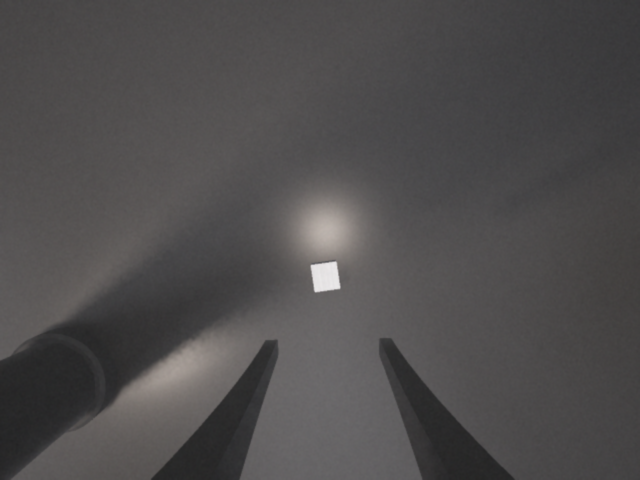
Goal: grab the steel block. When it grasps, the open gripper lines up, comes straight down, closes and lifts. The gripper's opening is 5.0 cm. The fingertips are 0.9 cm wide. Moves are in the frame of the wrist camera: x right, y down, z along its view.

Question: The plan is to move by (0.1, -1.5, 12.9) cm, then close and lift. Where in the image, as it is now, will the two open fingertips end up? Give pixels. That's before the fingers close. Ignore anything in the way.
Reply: (297, 284) and (355, 283)

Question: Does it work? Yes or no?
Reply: Yes

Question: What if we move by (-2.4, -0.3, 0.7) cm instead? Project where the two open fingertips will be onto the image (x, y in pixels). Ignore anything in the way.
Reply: (233, 337) and (330, 335)

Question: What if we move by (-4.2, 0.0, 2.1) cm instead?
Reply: (207, 335) and (297, 334)

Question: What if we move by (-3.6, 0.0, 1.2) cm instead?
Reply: (212, 340) and (306, 339)

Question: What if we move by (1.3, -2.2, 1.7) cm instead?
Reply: (304, 298) and (396, 296)

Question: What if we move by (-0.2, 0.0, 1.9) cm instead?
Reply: (277, 336) and (368, 335)

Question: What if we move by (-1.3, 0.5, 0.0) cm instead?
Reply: (252, 358) and (352, 356)

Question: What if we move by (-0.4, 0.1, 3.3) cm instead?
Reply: (278, 330) and (362, 329)

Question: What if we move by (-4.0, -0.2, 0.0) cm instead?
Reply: (198, 343) and (298, 342)
